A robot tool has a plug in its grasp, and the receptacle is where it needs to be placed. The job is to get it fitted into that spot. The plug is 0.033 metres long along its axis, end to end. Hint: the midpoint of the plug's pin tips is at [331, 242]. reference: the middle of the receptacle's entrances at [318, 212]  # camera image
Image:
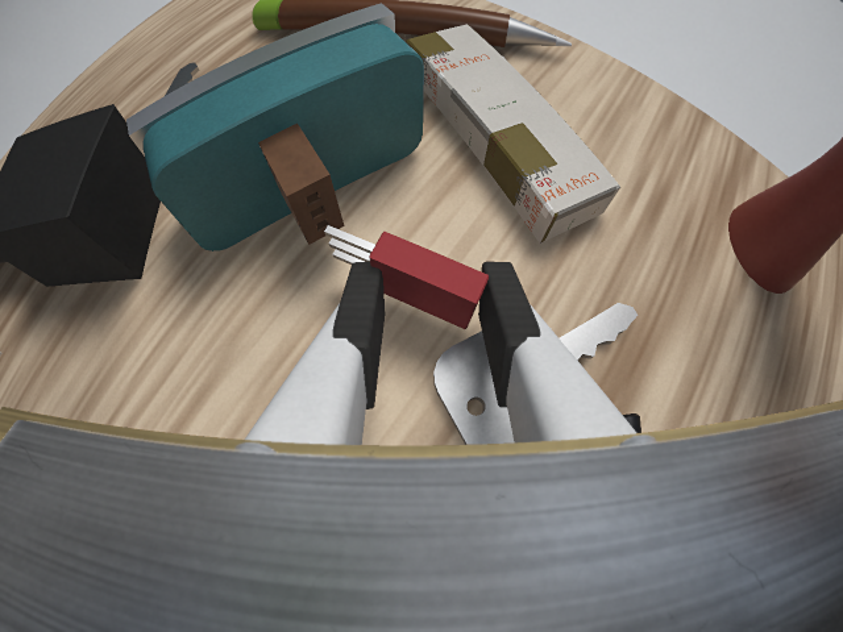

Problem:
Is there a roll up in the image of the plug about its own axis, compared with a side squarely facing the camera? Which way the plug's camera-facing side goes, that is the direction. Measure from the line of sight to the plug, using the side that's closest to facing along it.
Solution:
yes

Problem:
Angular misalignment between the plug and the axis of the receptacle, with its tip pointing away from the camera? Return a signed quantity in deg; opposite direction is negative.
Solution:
-5

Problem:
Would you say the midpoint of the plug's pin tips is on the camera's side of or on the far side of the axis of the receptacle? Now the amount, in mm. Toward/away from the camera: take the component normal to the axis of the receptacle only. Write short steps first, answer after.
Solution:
Tip at [331, 242], receptacle at [318, 212]
Gap along the axis ≈ 5.4 mm
Pushed straight in, it lands at [320, 223]
Its miss has a component of 10.3 px away from the camera
Scale that way ≈ 2.62 px/mm
Offset = 10.3 / 2.62 = 3.9 mm
Final answer: 3.9 mm to the far side

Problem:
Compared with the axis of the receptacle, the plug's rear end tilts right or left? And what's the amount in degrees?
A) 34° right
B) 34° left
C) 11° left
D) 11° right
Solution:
A
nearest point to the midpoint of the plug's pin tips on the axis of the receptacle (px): [329, 231]
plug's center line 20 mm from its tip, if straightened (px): [376, 320]
